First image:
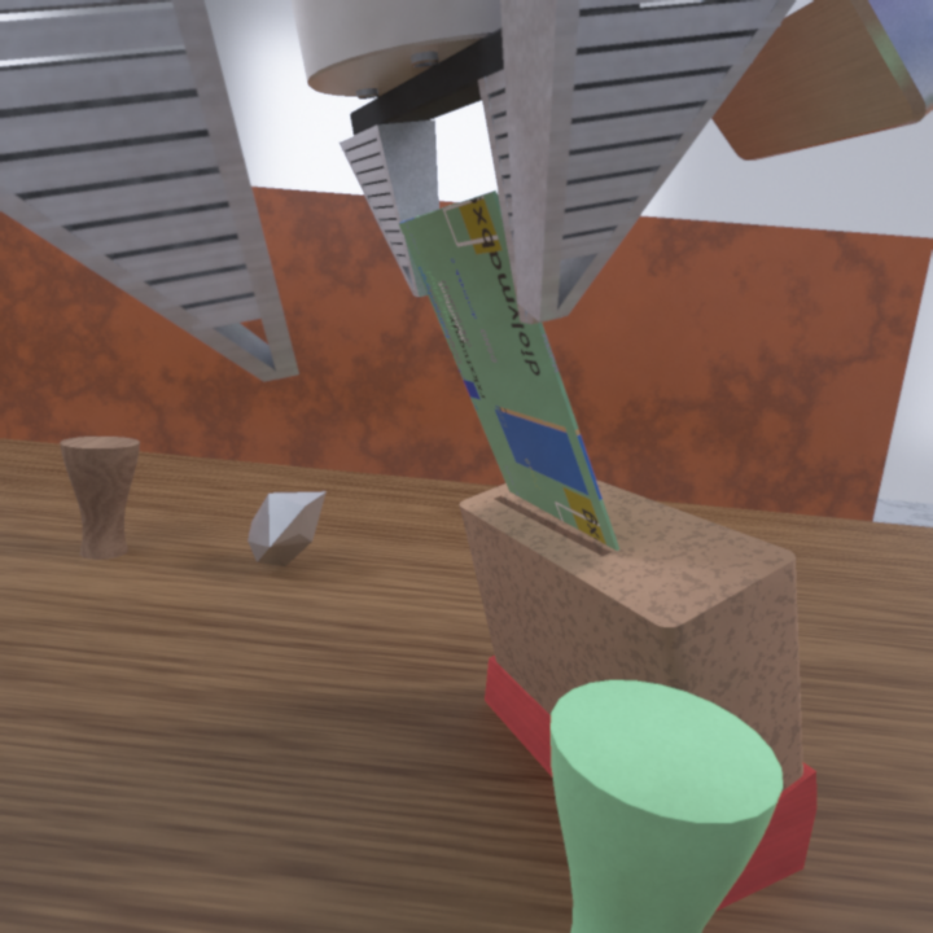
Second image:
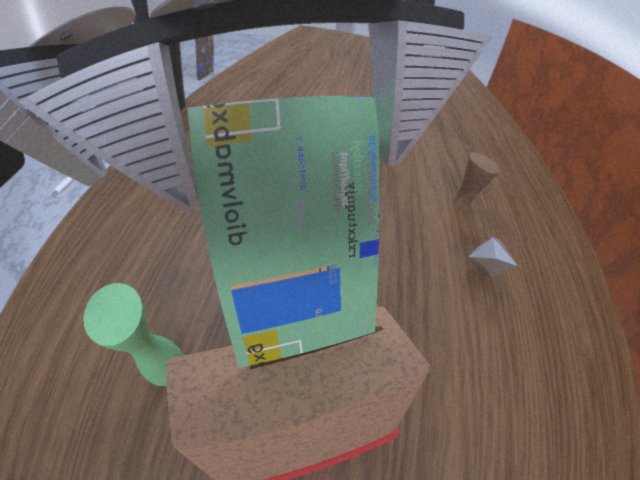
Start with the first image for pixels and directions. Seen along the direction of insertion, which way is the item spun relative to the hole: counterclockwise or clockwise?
It's spun clockwise.
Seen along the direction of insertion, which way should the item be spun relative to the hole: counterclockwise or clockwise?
It should be spun counterclockwise.
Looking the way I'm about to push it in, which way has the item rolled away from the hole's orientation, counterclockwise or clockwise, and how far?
Clockwise, 2°.
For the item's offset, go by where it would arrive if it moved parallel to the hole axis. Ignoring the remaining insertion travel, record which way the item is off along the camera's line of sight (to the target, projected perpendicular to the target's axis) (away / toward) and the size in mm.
Toward, 3 mm
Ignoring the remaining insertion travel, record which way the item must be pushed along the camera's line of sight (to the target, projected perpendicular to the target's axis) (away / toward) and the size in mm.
Away, 3 mm
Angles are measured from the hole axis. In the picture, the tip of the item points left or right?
right
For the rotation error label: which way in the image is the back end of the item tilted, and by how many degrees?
Left, 9°
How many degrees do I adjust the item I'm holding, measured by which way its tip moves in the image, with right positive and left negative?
-9°
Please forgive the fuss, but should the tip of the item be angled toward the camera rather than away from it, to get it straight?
Yes
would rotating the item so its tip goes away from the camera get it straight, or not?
no
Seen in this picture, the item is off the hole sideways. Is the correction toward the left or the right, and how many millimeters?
Toward the left, 4 mm
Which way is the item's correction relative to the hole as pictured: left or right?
Left
